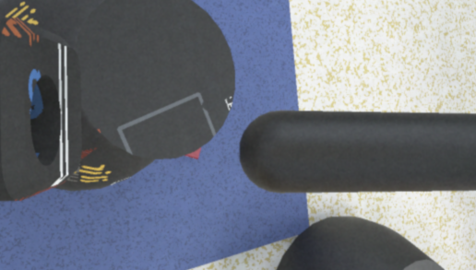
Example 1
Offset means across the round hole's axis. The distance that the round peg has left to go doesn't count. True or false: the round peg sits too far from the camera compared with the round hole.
False
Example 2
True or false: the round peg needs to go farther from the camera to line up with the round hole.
True
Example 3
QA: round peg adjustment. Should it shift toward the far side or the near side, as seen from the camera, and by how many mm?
Far side, 2.4 mm
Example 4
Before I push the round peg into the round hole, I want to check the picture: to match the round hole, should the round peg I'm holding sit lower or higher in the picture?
higher
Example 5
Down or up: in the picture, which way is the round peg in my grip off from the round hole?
down
